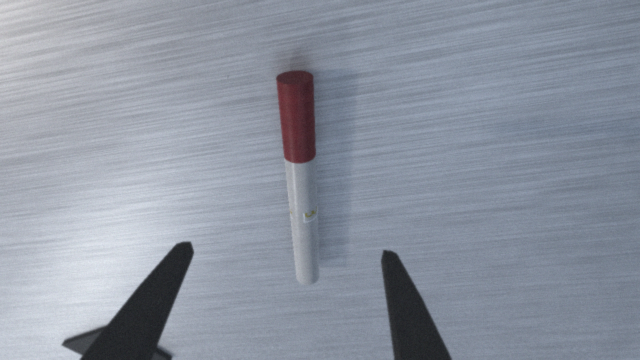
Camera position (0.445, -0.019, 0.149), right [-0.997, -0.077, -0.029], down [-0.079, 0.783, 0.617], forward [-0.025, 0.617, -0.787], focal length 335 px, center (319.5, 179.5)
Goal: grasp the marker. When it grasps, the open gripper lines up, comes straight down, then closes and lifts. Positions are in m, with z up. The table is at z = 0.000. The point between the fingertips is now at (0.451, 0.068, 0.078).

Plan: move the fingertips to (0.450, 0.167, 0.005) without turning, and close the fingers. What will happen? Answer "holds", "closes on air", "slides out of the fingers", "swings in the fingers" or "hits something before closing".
holds
